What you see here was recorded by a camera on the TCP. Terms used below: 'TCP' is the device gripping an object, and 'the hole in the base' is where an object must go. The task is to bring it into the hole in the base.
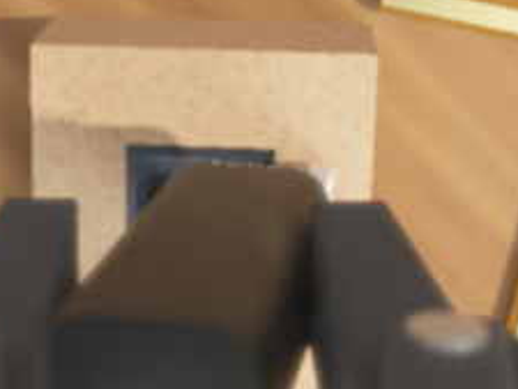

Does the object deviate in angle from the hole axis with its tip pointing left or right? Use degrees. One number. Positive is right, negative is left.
7
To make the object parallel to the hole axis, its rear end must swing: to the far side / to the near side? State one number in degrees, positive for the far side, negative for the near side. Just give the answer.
0
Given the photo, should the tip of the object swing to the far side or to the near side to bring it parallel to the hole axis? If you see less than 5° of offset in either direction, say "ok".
ok
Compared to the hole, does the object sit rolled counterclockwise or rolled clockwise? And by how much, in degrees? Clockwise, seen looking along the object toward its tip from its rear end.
0°
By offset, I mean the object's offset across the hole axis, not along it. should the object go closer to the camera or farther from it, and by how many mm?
farther from the camera, 1 mm
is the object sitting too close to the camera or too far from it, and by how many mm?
too close to the camera, 1 mm
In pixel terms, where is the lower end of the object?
(271, 198)
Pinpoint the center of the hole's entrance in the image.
(199, 193)
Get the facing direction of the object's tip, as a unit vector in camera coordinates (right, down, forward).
[0.18, -0.28, 0.94]
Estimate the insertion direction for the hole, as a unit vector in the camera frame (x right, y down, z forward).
[0.07, -0.31, 0.95]
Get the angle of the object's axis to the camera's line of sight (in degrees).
16
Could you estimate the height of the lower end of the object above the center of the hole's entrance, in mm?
2
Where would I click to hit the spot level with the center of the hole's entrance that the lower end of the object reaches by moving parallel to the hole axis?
(271, 192)
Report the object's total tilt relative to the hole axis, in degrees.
7
